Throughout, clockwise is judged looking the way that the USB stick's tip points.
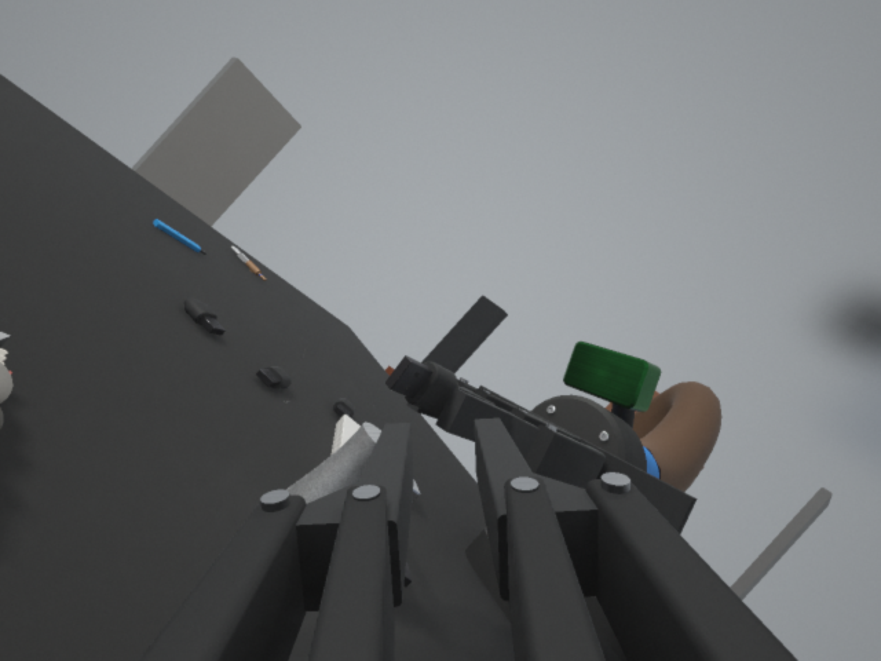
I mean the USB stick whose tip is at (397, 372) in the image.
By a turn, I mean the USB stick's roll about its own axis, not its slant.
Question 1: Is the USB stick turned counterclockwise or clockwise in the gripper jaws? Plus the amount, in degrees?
Counterclockwise, 13°
